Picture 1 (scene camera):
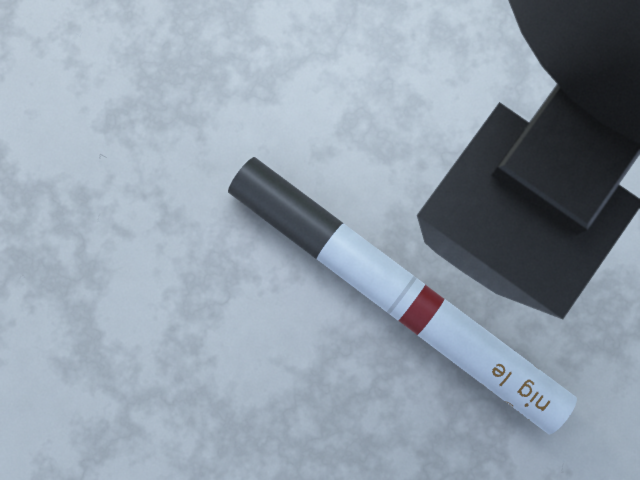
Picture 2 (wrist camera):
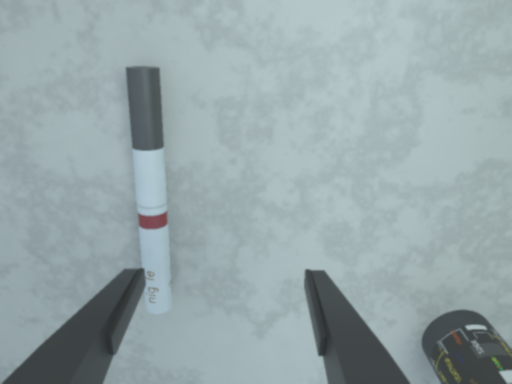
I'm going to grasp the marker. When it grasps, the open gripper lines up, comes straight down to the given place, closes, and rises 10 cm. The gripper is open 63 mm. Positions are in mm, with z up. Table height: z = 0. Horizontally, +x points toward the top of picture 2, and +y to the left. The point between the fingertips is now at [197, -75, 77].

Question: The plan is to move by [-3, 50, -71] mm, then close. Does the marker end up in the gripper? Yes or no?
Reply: Yes

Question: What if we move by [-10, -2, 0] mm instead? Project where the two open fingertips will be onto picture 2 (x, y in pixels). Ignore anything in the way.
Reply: [153, 297] and [308, 298]

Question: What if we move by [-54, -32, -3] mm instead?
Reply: [229, 374] and [368, 375]
